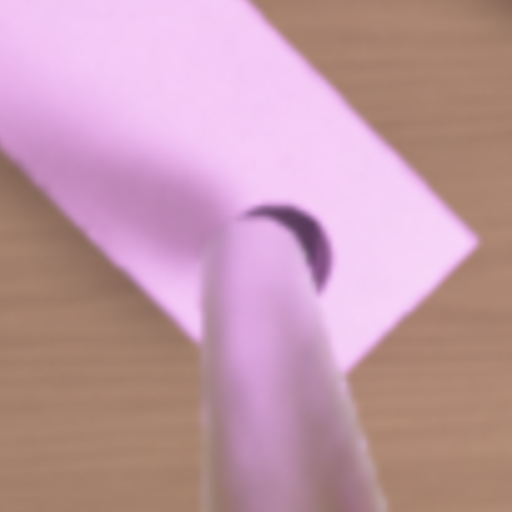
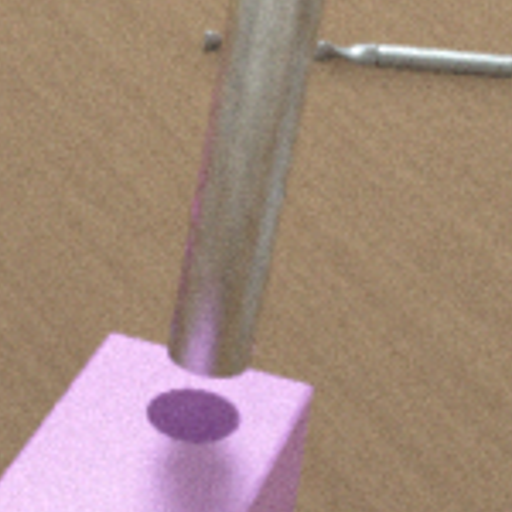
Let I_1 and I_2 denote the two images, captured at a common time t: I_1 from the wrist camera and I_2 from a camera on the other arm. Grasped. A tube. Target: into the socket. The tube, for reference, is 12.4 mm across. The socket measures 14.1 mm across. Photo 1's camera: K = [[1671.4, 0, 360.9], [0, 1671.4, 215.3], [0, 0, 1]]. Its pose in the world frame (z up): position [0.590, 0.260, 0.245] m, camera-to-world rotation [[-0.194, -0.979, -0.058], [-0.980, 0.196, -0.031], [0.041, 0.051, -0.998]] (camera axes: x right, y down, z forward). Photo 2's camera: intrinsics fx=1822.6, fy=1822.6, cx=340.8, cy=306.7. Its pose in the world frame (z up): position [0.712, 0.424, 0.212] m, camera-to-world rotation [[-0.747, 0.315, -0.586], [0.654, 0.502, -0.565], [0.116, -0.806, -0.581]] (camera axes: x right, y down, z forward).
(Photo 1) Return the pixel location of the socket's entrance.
[276, 259]

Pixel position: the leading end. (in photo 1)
[252, 270]

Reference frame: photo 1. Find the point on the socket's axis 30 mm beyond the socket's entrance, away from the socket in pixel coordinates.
[290, 297]

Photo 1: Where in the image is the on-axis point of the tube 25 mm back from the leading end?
[261, 322]

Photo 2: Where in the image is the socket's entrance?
[193, 414]

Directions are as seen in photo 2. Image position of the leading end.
[209, 355]

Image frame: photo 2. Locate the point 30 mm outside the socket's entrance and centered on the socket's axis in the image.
[214, 240]

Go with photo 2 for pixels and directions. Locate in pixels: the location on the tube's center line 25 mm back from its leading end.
[239, 201]

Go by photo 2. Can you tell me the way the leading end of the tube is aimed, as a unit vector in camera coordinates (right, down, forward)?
[-0.20, 0.86, 0.48]

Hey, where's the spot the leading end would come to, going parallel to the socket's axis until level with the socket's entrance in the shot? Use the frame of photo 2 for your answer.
[200, 428]

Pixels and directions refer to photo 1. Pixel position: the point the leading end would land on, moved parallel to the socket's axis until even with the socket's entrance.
[248, 255]

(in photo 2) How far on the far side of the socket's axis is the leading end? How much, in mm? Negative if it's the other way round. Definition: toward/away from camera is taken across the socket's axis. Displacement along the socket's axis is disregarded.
-3.2

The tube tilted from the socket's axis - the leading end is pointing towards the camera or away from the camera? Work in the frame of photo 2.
towards

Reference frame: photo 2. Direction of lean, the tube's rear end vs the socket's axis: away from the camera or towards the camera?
away

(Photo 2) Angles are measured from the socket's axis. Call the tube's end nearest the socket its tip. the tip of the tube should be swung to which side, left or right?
right

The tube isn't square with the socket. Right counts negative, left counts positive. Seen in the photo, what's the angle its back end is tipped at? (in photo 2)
-3°

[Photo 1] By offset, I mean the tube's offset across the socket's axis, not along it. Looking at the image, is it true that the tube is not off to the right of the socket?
Yes

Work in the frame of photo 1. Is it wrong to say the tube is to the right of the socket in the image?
Yes
